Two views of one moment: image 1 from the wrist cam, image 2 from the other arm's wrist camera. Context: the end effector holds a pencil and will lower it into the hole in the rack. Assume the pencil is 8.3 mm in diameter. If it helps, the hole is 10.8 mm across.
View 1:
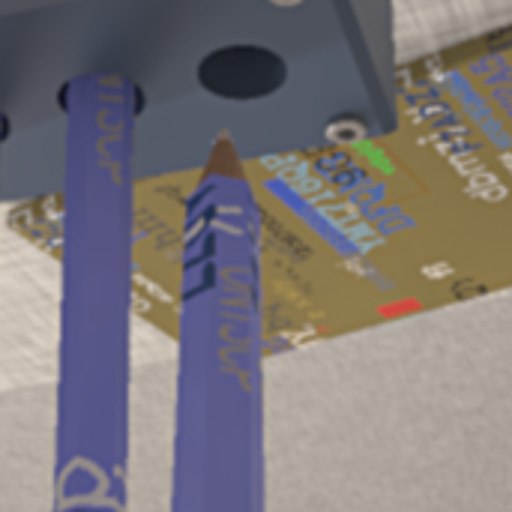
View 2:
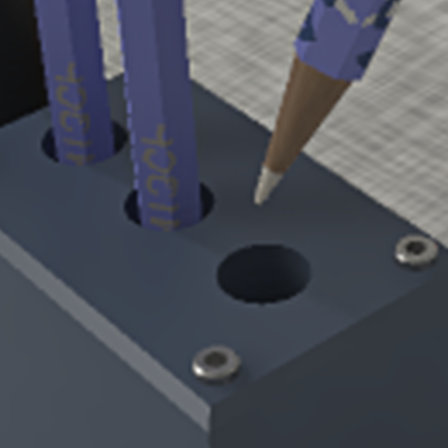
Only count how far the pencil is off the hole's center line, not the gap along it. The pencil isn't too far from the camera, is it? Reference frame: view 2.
Yes, it is.

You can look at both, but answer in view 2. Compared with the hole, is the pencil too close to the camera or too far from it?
Too far

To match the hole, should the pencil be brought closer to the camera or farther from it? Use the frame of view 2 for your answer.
Closer

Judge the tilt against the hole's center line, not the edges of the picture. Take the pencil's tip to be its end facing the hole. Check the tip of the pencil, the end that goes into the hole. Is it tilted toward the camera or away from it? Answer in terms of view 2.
Toward the camera

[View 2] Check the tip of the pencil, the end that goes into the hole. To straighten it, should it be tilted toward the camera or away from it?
Away from it

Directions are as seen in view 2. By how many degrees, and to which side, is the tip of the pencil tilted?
27° to the left

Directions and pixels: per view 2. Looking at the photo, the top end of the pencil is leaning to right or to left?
right
